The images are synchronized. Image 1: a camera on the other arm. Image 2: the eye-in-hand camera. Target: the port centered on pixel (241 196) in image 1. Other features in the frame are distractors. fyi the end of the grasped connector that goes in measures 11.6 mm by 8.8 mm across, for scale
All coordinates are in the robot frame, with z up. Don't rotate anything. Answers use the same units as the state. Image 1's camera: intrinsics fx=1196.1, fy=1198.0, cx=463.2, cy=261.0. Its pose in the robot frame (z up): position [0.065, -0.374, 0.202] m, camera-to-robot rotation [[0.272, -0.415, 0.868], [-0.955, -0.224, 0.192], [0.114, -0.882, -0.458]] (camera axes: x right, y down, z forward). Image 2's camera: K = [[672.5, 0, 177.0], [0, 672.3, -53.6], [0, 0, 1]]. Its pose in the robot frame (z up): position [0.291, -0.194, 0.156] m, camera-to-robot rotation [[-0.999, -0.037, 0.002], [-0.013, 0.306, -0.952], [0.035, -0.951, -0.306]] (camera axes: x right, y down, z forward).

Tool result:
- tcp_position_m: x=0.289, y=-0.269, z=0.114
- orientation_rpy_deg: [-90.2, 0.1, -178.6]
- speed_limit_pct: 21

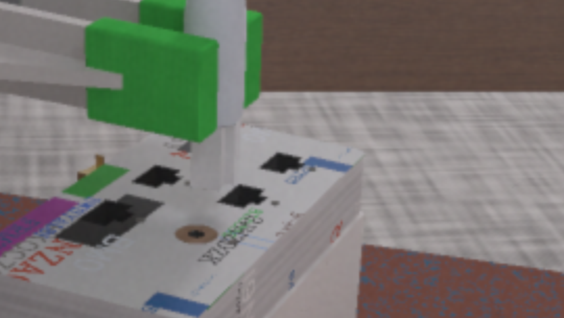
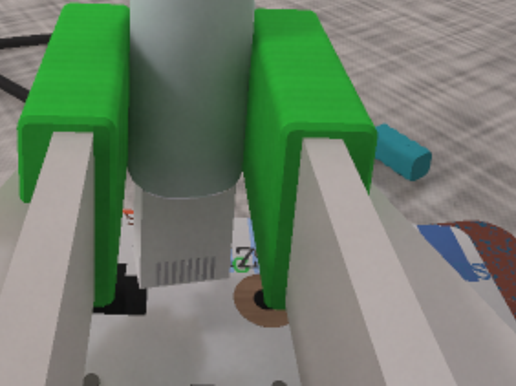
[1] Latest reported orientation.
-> [-90.2, 0.1, -178.6]
